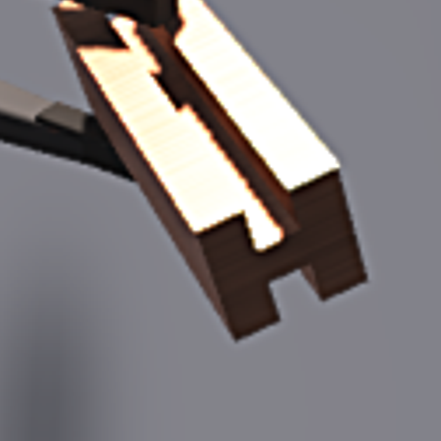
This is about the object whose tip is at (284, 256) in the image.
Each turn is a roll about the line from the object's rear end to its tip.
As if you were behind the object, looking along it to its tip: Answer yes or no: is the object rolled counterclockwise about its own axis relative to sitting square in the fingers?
No
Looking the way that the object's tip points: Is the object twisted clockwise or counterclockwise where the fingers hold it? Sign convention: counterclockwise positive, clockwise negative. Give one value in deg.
-16
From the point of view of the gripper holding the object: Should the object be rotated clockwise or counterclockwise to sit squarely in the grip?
Counterclockwise
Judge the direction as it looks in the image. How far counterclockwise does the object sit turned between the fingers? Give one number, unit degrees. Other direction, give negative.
16
